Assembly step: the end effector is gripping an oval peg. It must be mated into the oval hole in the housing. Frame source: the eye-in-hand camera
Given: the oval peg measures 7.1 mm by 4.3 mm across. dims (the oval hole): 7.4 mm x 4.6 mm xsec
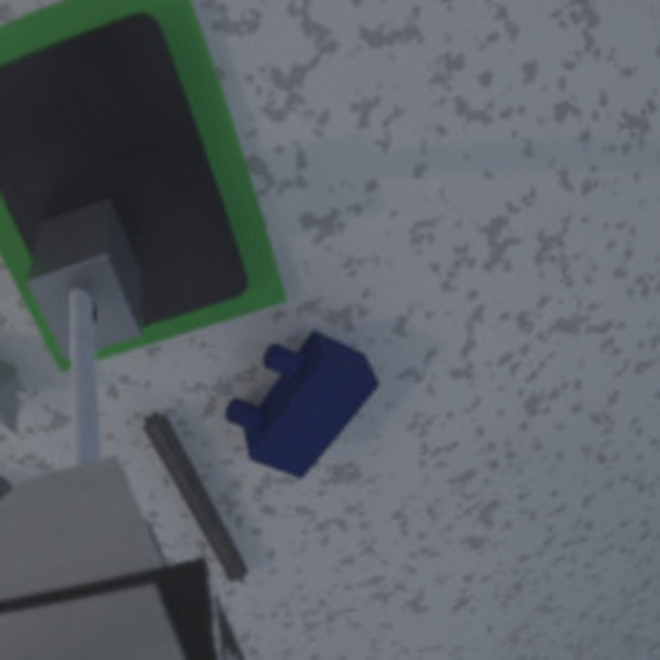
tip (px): [81, 301]
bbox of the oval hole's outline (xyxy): [73, 295, 97, 324]
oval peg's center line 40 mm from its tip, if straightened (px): [69, 422]
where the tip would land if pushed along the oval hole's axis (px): [81, 295]

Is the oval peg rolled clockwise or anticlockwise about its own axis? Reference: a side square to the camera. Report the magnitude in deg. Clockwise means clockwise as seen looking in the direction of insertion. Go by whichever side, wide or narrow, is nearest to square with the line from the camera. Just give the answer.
anticlockwise, 20 deg

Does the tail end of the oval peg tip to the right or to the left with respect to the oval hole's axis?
right

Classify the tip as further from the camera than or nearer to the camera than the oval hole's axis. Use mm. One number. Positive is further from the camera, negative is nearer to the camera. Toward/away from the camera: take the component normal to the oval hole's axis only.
-3.4

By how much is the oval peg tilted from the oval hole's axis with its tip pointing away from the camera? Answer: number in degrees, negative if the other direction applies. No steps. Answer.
-9

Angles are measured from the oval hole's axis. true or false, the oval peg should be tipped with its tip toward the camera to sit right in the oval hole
false
